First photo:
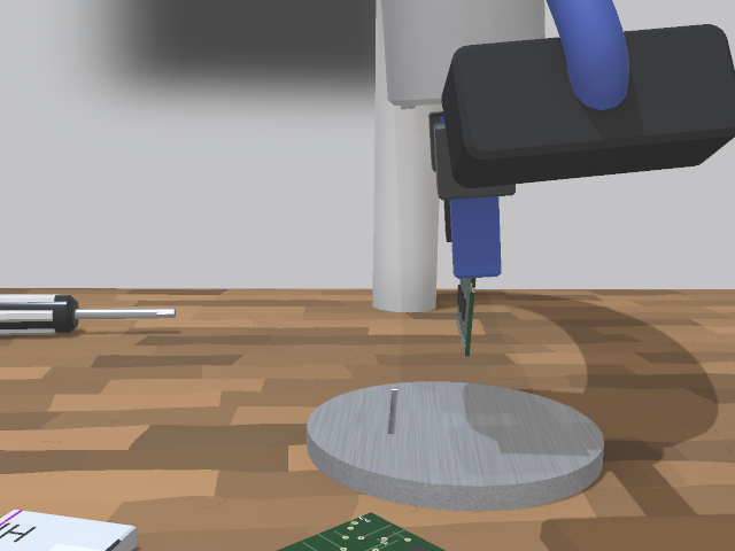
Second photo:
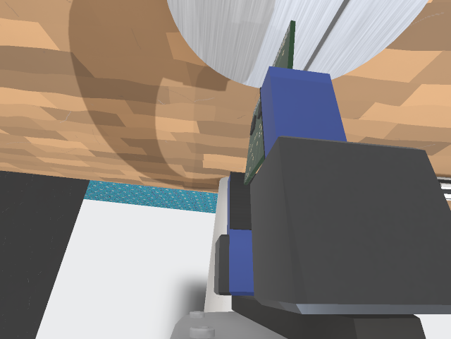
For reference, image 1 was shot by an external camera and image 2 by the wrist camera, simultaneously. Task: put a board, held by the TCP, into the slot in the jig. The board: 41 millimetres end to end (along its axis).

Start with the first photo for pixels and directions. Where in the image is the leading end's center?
(462, 338)
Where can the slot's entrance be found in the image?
(393, 409)
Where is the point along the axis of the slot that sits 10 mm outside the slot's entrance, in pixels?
(393, 385)
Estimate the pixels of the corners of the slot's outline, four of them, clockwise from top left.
(392, 389), (397, 389), (394, 433), (388, 433)
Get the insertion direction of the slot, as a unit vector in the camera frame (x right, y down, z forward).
[-0.02, 0.99, 0.16]
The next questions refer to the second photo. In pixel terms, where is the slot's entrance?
(323, 40)
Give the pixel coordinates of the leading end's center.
(269, 77)
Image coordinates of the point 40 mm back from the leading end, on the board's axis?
(260, 161)
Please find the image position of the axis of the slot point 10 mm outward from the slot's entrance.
(324, 55)
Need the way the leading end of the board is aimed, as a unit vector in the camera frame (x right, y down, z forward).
[0.15, -0.91, 0.38]
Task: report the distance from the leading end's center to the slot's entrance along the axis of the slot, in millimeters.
29 mm
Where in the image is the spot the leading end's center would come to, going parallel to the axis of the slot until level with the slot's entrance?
(272, 29)
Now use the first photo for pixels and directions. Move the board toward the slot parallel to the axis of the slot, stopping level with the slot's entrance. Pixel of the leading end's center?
(459, 412)
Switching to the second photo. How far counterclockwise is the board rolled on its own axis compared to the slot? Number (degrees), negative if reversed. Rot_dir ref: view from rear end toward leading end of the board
0.1
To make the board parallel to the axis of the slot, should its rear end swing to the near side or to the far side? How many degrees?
far side, 1.1°
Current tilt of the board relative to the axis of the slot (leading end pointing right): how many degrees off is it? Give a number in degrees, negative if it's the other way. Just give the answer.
2.3
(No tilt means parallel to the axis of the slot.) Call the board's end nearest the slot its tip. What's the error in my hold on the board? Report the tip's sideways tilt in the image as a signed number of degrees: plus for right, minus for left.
2.3°
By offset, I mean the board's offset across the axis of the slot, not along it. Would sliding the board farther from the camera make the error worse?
No
